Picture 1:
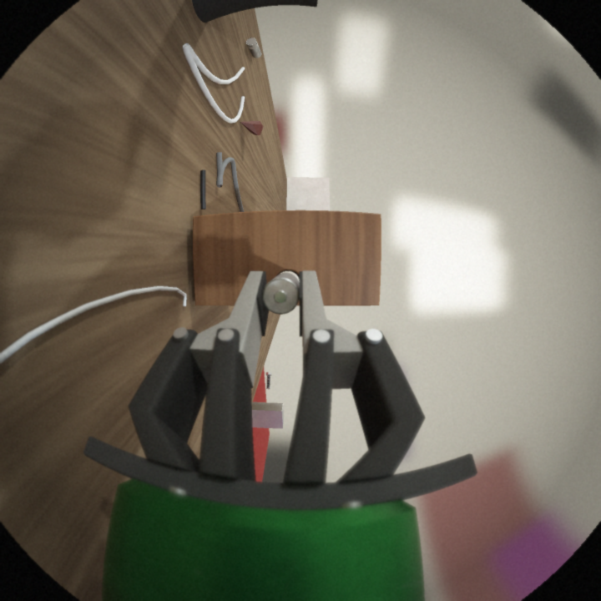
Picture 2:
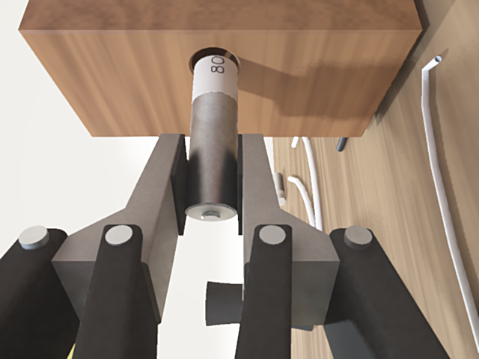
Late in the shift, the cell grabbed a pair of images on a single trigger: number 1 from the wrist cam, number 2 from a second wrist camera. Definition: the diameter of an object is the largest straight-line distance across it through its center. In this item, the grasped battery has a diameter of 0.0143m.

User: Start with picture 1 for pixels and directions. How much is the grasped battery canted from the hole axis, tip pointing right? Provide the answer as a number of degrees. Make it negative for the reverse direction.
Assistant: 0.0
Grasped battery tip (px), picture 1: [287, 283]
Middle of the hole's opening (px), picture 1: [288, 282]
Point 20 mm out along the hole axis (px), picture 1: [286, 286]
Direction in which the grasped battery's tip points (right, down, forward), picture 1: [0.00, -0.18, 0.98]
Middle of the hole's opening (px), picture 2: [214, 66]
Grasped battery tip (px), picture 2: [216, 70]
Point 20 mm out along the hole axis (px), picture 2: [212, 116]
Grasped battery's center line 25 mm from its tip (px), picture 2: [214, 135]
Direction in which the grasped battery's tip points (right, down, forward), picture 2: [0.00, -0.90, 0.43]
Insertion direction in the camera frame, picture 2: [0.00, -0.90, 0.43]
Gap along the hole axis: 1.7 mm
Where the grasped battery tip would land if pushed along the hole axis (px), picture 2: [216, 66]
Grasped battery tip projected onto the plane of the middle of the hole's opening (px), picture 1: [287, 282]
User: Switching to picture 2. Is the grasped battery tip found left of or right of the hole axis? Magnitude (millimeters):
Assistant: 0.6 mm right
